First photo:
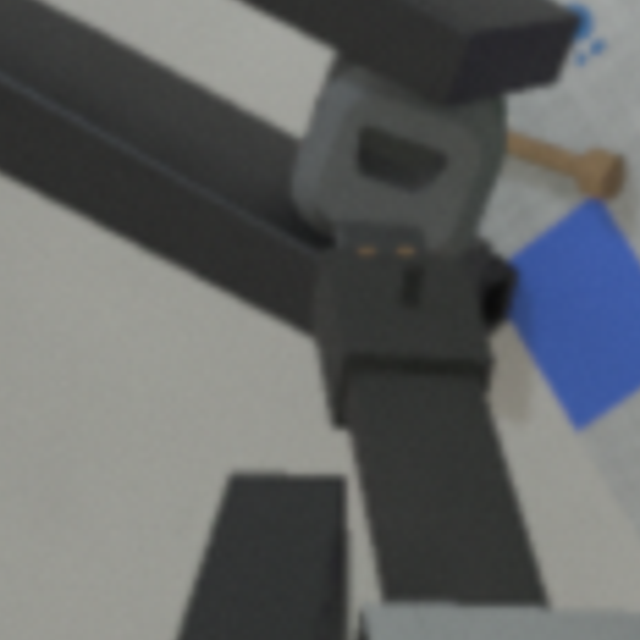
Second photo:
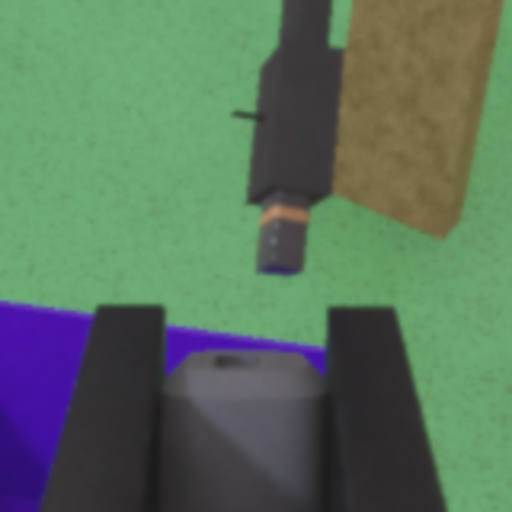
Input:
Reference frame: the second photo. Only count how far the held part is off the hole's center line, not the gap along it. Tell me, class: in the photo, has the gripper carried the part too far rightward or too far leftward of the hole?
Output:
It has carried it too far rightward.
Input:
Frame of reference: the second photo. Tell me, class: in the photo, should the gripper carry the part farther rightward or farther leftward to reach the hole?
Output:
It should carry it farther leftward.
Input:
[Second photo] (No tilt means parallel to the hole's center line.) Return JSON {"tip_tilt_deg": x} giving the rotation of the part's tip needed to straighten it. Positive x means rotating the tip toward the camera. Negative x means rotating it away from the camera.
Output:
{"tip_tilt_deg": -13}
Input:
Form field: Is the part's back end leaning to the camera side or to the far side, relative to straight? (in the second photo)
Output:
The back end leans 13° to the far side.
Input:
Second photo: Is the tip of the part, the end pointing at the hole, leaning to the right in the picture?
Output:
No
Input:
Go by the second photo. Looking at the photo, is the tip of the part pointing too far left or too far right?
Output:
It's pointing too far left.
